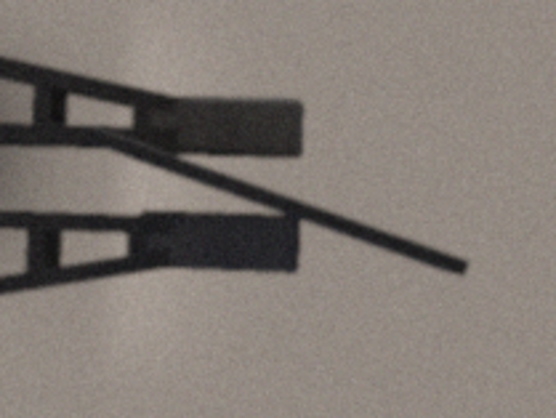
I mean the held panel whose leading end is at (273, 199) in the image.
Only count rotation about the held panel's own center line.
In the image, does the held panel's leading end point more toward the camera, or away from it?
Toward

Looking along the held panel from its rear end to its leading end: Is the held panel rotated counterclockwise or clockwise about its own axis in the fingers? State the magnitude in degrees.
Counterclockwise, 18°

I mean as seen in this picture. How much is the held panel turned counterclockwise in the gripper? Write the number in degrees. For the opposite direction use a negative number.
-18

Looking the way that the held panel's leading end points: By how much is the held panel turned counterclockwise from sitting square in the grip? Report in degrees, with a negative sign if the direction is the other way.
18
